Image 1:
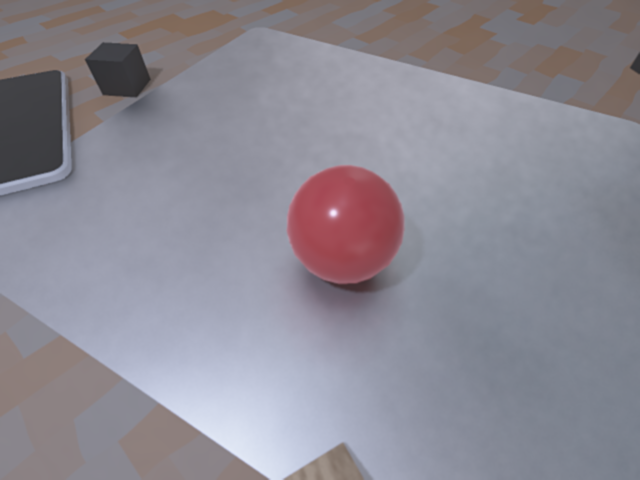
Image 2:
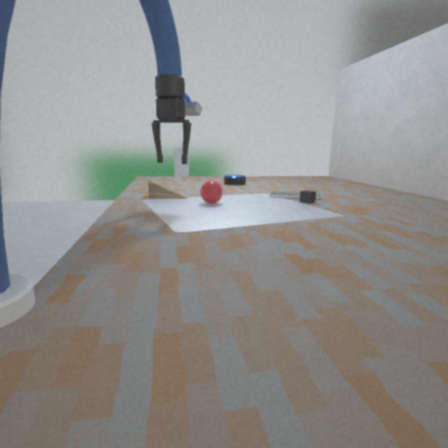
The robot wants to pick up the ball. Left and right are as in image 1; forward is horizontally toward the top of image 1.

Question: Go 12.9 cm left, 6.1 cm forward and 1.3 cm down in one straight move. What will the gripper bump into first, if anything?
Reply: Nothing
